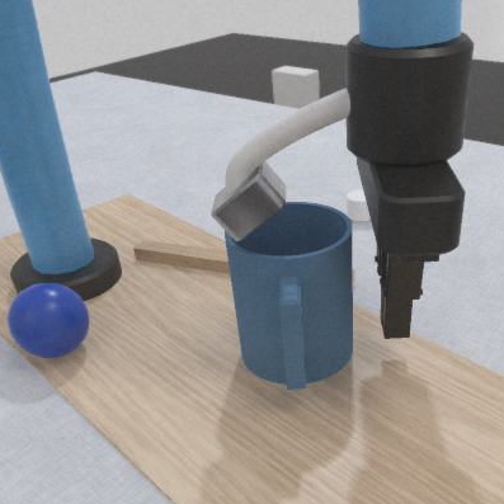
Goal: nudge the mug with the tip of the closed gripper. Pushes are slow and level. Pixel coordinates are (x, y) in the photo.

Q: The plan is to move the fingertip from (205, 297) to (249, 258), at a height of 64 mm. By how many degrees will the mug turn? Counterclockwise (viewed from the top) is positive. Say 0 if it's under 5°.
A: -42
